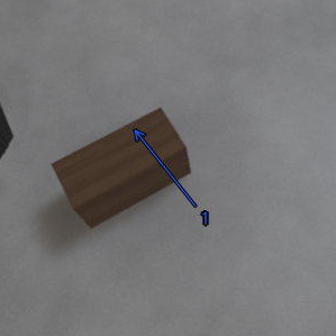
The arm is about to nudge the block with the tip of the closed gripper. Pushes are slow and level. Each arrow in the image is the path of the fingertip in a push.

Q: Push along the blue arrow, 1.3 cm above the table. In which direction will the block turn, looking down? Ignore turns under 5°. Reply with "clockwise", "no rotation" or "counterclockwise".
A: counterclockwise
